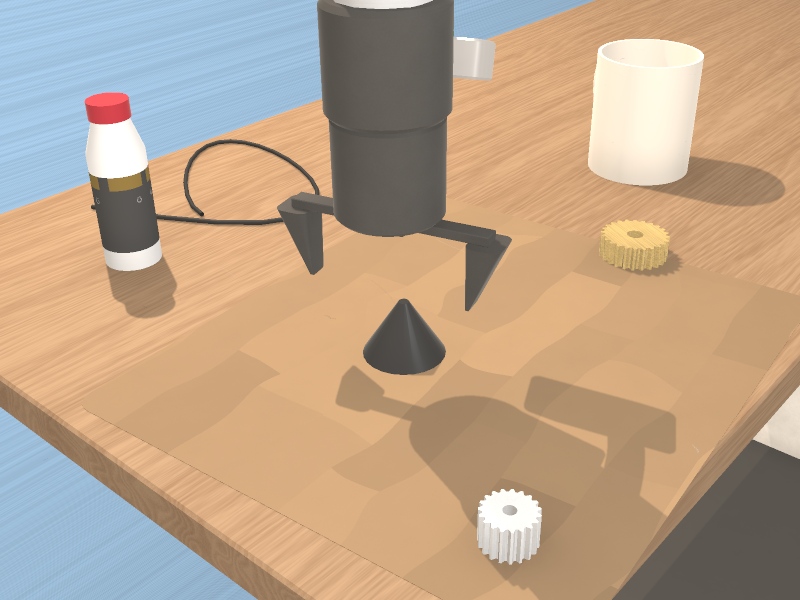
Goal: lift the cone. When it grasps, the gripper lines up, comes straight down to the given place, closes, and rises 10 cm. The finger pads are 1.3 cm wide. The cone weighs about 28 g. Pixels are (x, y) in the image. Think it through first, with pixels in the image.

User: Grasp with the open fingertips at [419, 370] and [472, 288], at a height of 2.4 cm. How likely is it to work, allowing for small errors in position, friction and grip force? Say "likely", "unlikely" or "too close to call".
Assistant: Way in: clear.
Between the pads: nothing. They close 1.0 cm to the side of it.
Answer: unlikely
